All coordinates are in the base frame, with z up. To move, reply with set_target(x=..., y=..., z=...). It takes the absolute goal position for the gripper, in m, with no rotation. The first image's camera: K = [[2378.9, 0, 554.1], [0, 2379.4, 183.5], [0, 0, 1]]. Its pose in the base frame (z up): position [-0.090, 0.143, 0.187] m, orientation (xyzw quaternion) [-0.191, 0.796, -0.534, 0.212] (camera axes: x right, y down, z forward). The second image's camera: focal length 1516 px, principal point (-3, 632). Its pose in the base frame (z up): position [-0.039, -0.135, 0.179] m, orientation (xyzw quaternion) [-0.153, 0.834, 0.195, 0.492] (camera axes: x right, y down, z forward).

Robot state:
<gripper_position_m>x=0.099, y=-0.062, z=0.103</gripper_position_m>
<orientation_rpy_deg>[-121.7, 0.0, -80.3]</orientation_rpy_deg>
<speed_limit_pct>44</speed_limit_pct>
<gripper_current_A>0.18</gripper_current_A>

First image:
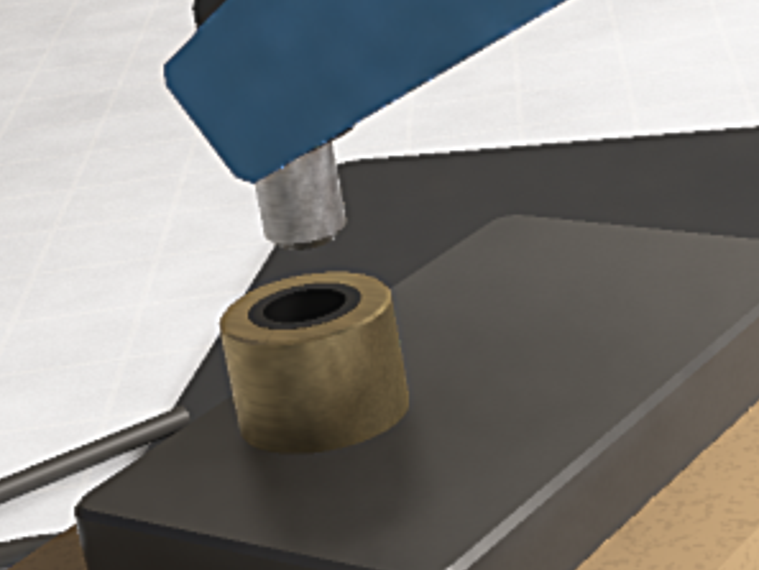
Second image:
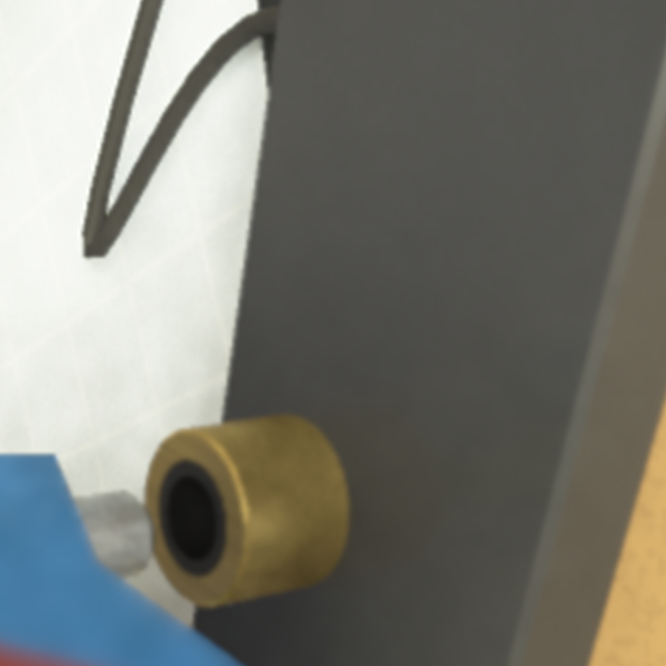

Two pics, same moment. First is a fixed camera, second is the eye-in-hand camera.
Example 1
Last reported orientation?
[-121.7, 0.0, -80.3]
